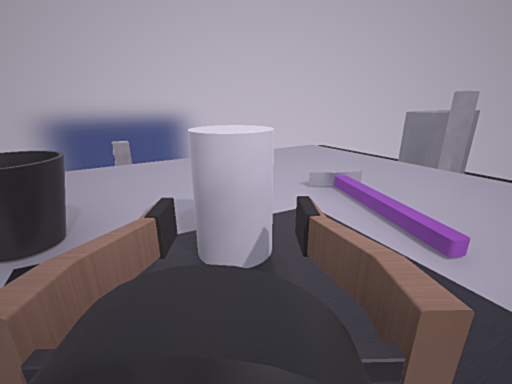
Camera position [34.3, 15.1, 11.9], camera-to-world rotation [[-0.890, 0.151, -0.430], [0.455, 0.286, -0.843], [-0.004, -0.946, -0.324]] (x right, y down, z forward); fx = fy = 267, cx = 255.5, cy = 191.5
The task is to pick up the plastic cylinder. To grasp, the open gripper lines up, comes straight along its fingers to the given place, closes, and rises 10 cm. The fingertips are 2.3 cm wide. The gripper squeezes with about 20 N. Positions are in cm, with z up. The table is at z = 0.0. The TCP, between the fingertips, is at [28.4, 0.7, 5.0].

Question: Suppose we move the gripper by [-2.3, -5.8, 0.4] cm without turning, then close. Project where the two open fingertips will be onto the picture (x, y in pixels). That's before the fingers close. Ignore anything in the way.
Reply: [189, 182] and [278, 181]

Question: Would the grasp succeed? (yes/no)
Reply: yes

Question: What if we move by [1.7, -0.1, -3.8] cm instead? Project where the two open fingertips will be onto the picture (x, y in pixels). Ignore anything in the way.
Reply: [154, 275] and [270, 273]

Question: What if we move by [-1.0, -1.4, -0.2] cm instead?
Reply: [187, 208] and [296, 207]

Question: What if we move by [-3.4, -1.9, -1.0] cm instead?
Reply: [218, 211] and [318, 210]

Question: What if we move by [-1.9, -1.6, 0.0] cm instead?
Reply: [198, 203] and [304, 202]
